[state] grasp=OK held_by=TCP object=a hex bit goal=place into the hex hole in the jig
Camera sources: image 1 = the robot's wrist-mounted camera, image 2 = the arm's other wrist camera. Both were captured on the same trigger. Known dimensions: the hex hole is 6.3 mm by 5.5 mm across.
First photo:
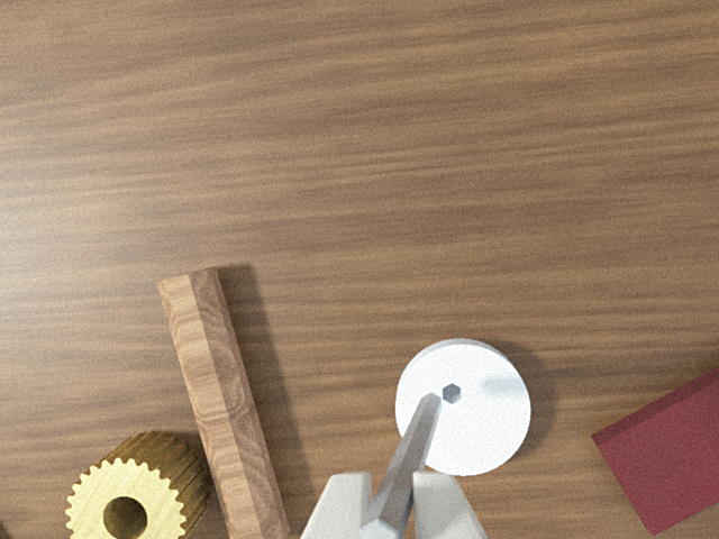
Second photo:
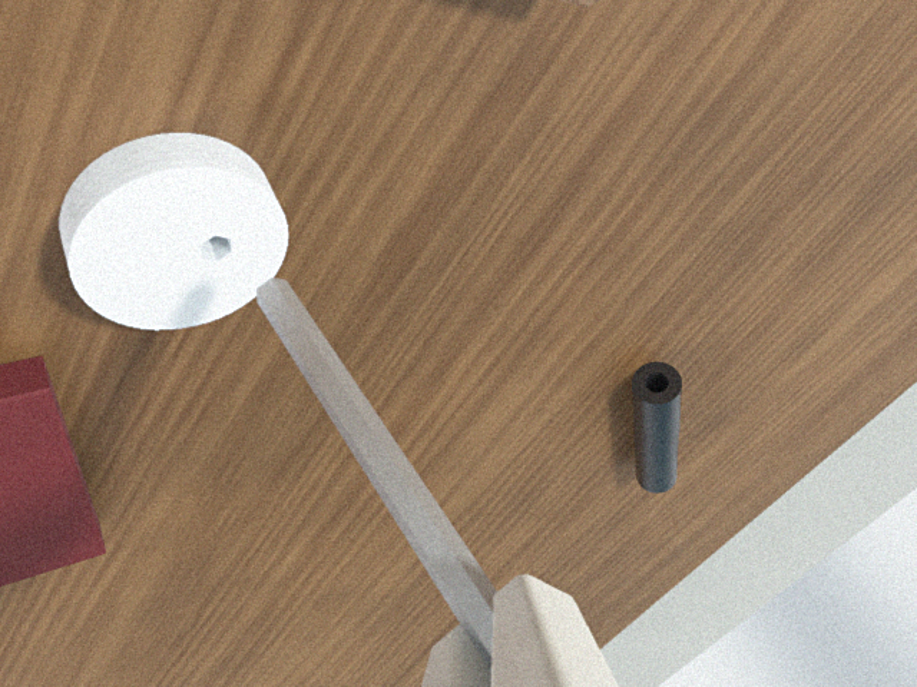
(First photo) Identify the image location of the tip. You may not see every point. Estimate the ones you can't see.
[431, 402]
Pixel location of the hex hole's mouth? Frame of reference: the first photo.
[452, 393]
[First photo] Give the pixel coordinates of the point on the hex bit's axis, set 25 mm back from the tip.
[422, 427]
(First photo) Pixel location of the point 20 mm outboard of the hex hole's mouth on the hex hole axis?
[456, 415]
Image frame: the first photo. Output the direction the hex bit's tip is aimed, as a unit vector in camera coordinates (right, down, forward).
[0.19, -0.02, 0.98]
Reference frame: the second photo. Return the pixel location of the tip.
[270, 289]
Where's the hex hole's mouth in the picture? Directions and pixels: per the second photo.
[216, 248]
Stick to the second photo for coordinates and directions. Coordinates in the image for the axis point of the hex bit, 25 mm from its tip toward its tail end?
[338, 392]
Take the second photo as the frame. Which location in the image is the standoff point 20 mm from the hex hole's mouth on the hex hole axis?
[248, 328]
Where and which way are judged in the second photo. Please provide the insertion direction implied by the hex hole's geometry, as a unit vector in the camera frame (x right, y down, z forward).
[-0.43, -0.72, 0.55]
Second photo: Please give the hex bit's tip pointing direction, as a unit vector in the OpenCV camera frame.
[-0.52, -0.65, 0.55]
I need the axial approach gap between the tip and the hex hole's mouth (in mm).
16.4
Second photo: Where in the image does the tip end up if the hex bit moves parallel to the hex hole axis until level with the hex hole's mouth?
[242, 225]
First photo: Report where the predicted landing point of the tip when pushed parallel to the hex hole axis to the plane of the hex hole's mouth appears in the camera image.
[430, 386]
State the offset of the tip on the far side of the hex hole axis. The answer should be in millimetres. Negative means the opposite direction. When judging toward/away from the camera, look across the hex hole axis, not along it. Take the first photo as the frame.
-2.9
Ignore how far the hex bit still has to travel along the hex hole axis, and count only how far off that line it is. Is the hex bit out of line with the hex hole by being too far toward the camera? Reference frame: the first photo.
Yes
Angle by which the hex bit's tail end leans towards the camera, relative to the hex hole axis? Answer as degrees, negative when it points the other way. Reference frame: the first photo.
4
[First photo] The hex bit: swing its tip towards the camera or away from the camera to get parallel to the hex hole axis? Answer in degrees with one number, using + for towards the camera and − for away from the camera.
4
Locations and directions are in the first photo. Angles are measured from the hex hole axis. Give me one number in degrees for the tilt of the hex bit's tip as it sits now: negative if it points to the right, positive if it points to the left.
-6°
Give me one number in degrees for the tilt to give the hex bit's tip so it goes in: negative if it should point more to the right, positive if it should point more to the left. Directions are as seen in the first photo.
+6°
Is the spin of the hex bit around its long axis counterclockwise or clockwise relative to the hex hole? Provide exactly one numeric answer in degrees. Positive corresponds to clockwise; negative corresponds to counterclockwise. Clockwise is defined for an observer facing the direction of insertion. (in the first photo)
0
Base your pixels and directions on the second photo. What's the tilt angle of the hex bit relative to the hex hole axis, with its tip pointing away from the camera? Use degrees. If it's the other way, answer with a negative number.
2
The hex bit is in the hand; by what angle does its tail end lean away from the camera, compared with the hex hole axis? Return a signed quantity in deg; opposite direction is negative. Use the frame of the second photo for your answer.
-2
